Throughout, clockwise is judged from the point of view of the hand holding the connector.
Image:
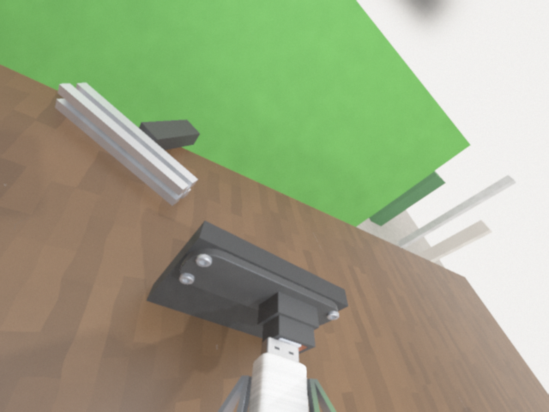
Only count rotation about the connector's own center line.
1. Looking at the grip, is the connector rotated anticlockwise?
no

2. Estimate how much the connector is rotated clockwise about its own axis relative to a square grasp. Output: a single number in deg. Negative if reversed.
30
